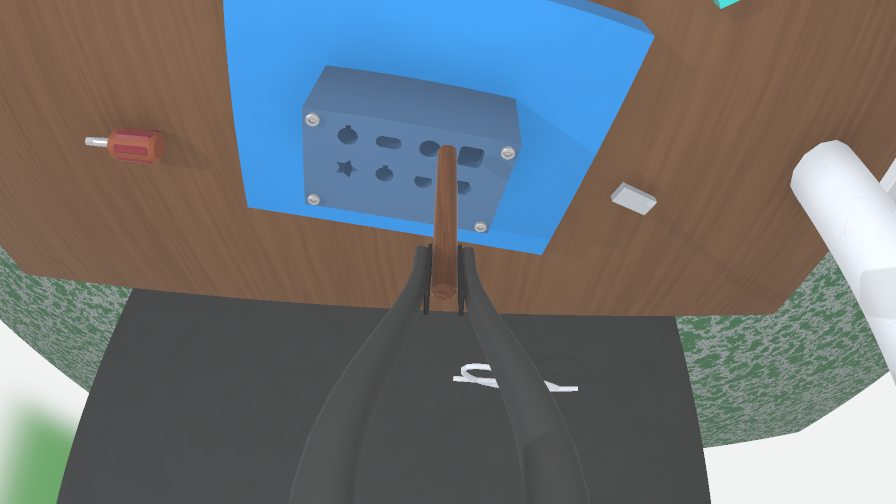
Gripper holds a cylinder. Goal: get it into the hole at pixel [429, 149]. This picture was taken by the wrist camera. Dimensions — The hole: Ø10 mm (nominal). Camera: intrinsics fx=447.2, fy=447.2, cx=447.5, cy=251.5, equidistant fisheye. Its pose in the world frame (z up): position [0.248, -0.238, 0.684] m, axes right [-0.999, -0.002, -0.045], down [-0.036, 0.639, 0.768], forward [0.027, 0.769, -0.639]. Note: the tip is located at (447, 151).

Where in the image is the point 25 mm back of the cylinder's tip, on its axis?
(446, 186)

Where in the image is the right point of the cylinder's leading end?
(455, 152)

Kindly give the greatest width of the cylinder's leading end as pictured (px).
16 px

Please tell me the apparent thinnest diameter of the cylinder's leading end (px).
13 px

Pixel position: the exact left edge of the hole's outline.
(419, 148)

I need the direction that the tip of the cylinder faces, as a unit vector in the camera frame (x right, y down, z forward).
[0.01, -0.75, 0.66]

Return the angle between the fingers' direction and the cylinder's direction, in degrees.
23°

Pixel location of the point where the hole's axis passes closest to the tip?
(428, 163)

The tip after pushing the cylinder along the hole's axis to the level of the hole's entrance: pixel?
(448, 137)

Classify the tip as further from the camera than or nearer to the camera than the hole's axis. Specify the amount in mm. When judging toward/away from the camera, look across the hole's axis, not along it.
Nearer, 8.3 mm

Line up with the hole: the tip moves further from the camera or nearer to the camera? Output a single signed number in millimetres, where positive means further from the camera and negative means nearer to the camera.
8.3

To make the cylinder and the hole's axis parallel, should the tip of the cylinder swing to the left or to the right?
Right

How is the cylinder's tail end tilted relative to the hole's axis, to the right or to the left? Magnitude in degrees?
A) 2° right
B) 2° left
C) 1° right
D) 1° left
A

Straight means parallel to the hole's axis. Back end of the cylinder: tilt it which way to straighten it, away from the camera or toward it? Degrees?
Away from the camera, 2°

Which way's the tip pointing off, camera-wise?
Away from the camera.

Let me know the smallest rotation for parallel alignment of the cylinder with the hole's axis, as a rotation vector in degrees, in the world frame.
[-2, 2, 0]

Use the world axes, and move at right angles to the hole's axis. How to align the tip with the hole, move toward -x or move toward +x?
+x

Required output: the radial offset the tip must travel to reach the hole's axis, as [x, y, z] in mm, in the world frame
[8.9, 7.5, 0.0]

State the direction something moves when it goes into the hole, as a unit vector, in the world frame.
[0.00, 0.00, -1.00]

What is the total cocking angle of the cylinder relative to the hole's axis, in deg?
3°
